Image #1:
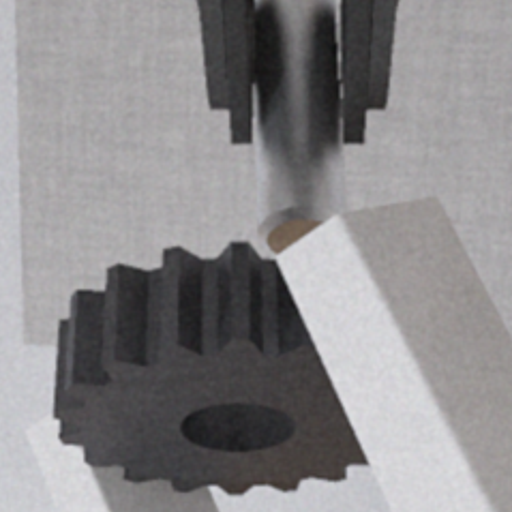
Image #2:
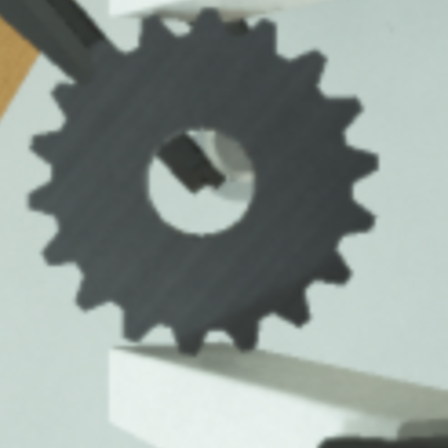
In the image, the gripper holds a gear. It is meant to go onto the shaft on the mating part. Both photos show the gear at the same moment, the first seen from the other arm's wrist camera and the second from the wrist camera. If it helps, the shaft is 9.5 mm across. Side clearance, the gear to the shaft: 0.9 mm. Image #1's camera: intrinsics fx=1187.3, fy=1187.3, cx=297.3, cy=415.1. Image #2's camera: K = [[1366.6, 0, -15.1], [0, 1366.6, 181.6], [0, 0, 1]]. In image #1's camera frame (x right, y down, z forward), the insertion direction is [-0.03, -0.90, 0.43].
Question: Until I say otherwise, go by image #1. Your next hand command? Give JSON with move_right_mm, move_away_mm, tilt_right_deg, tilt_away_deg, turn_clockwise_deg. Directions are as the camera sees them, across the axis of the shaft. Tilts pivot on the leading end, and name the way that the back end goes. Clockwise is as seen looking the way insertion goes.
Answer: {"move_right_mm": 7.0, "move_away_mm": -0.5, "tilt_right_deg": 0, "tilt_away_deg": 0, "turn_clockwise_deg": 0}
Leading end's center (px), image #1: x=237, y=339
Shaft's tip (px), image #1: x=303, y=240
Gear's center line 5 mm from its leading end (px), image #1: x=237, y=383
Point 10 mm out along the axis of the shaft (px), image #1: x=306, y=323
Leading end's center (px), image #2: x=200, y=182
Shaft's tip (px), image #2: x=247, y=140
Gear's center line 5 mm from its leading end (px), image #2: x=199, y=182
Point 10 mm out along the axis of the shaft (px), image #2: x=248, y=137
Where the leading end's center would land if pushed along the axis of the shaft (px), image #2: x=202, y=182
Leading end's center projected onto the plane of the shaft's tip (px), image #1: x=236, y=244
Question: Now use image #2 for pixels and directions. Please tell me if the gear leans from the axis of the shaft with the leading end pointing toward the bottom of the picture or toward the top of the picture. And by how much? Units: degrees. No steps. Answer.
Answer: 0 deg
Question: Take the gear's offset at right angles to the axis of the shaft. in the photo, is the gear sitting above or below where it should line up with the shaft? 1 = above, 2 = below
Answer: 2
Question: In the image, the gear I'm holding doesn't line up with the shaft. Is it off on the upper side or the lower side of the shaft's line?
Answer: lower
